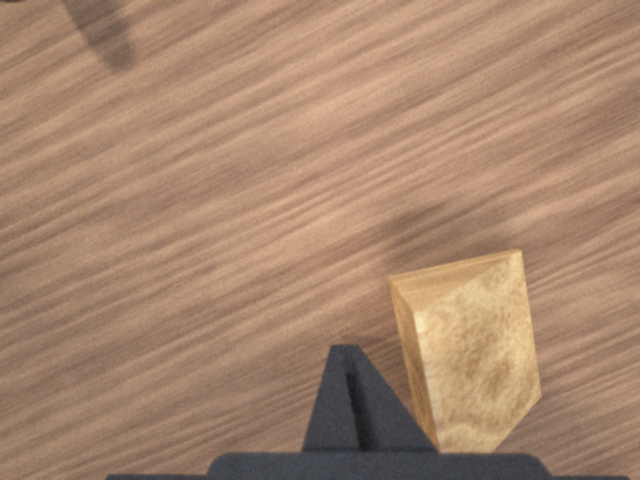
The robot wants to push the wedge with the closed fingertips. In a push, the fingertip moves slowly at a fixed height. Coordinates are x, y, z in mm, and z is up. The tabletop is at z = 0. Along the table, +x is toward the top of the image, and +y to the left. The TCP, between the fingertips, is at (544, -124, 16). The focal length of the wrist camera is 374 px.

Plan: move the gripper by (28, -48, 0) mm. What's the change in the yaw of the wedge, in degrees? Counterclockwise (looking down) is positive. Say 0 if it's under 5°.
-47
